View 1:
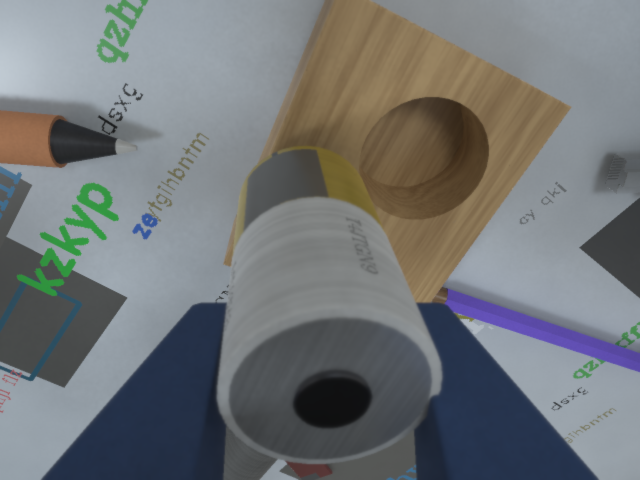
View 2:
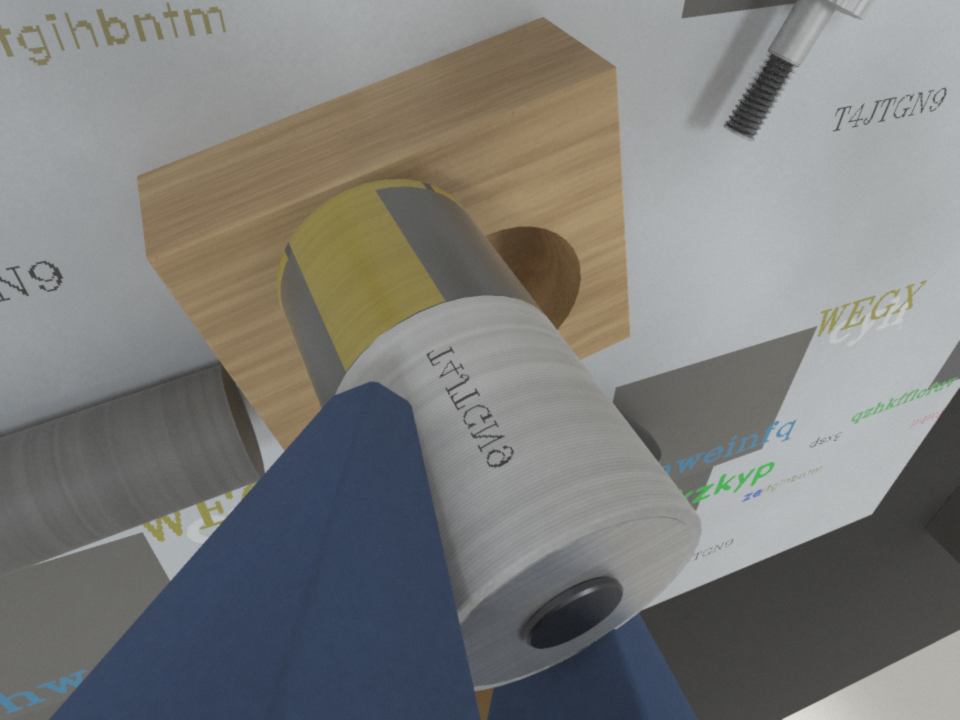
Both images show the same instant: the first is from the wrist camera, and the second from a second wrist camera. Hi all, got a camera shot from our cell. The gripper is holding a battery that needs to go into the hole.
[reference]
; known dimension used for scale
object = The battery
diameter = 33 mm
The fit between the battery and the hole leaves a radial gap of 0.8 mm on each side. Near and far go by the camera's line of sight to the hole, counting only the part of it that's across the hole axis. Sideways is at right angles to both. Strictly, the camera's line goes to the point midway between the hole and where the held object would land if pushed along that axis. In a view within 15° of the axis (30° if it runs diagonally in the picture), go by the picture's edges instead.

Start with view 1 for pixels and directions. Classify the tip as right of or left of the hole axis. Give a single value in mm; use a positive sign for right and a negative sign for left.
-33
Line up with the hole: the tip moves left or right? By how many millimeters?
Right, 33 mm
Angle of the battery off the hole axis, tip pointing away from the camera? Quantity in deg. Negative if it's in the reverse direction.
-1.1
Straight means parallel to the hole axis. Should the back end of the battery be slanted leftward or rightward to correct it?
It should be slanted leftward.
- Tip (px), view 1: (303, 206)
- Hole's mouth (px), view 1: (423, 162)
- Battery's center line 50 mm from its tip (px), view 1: (324, 343)
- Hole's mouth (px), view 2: (503, 302)
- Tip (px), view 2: (380, 271)
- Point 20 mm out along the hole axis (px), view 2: (549, 367)
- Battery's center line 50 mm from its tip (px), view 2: (523, 523)
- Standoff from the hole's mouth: 8 mm
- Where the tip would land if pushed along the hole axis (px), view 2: (366, 243)
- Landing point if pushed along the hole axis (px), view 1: (303, 192)
